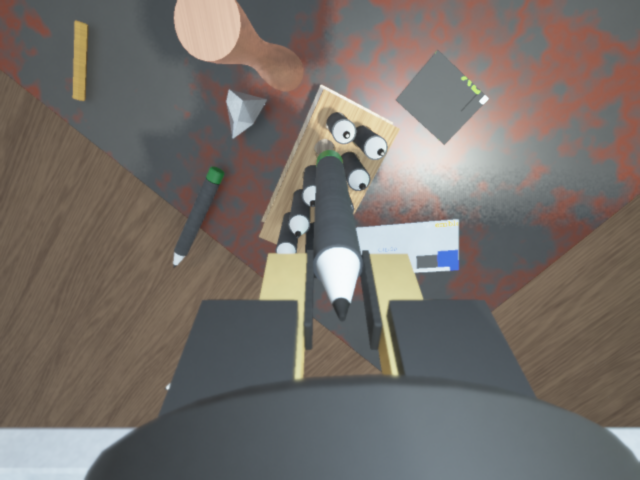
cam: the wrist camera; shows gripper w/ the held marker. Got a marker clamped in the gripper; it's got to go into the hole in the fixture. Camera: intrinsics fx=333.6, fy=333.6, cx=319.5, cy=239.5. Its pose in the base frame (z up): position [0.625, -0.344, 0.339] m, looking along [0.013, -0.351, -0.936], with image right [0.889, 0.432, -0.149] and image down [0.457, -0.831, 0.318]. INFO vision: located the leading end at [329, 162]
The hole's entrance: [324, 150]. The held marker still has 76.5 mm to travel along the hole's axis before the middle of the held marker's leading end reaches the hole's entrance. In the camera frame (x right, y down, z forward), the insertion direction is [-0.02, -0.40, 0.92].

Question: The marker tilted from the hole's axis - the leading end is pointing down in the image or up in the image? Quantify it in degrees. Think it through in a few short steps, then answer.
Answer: Leading end at [329, 162]
50 mm back along its center line: [332, 198]
If it were straight, that would be at [335, 185]
The difference has a component of 13.3 px down in the image
At about 2.42 px/mm, that's 13.3 / 2.42 = 5.5 mm
Its rear end leans asin(5.5 / 50) = 6° that way, so its leading end points up in the image
Answer: up, 6°

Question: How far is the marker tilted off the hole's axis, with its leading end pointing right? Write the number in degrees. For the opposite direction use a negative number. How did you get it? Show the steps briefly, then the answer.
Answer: Leading end at [329, 162]
50 mm back along its center line: [332, 198]
If it were straight, that would be at [335, 185]
The difference has a component of 2.5 px left
At about 2.48 px/mm, that's 2.5 / 2.48 = 1.0 mm
Its rear end leans asin(1.0 / 50) = 1° that way, so its leading end points right
Answer: +1

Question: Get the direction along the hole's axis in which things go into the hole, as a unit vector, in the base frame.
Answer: [-0.19, 0.00, -0.98]

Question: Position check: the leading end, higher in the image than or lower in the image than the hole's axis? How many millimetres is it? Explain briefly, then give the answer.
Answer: Leading end at [329, 162], hole at [324, 150]
Gap along the axis ≈ 76.5 mm
Pushed straight in, it lands at [324, 143]
Its miss has a component of 6.9 px up in the image
Scale that way ≈ 1.37 px/mm
Offset = 6.9 / 1.37 = 5.0 mm
Answer: higher, 5.0 mm

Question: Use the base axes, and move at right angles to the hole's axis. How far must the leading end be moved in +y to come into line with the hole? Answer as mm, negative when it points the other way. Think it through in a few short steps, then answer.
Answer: Move right ≈ 0.1 mm, along [0.89, 0.43, -0.17]
Move down in the image ≈ 5.0 mm, along [0.42, -0.90, -0.08]
y: 0.1 × 0.43 + 5.0 × -0.9 = -4.5 mm
Answer: -4.5

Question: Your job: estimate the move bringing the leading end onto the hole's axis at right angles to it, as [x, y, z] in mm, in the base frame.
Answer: [2.2, -4.5, -0.4]

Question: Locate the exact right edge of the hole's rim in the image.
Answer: [335, 150]

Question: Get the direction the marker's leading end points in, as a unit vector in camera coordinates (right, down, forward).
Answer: [0.00, -0.50, 0.87]

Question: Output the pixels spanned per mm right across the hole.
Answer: 1.3

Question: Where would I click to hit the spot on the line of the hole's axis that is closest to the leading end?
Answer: [329, 171]
